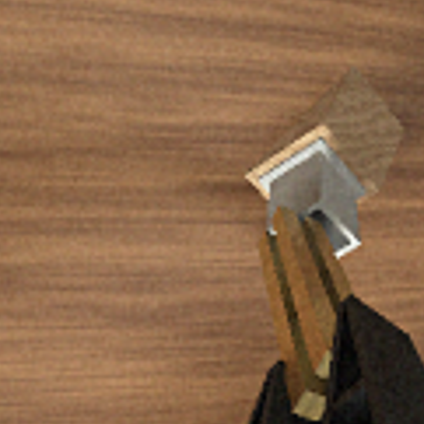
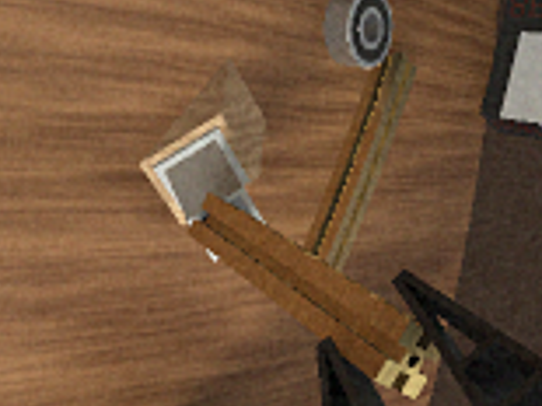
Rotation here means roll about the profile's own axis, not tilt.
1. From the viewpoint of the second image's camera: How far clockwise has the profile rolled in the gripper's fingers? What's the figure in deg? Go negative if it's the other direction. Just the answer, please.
-12

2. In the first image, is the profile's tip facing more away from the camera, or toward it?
Away
